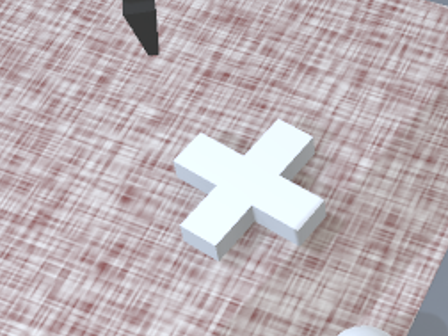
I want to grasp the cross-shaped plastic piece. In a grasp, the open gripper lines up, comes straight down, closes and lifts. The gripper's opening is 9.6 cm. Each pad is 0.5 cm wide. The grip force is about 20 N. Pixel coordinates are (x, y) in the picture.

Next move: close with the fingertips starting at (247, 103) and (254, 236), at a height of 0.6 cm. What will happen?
It's held firmly, and lifts cleanly.
